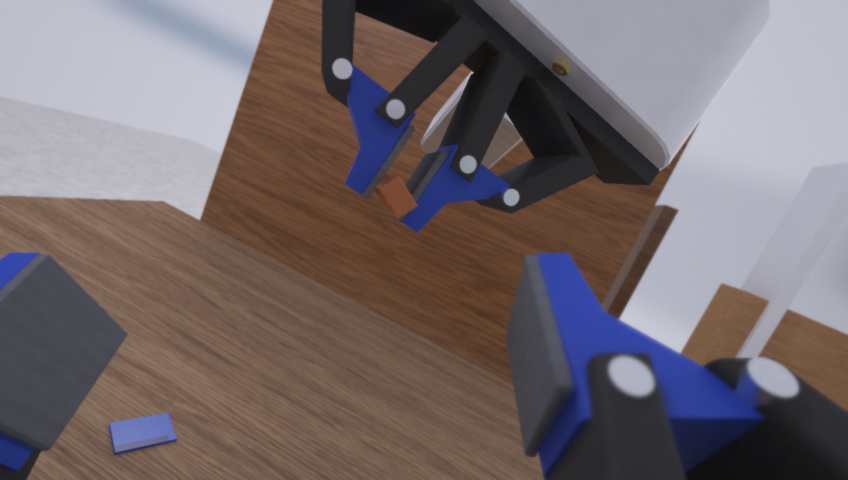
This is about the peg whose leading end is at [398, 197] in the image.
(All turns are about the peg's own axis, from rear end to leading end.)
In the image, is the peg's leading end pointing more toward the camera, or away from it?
toward
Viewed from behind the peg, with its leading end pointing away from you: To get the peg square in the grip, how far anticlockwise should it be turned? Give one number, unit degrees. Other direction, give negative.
-23
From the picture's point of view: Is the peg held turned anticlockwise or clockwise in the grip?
clockwise
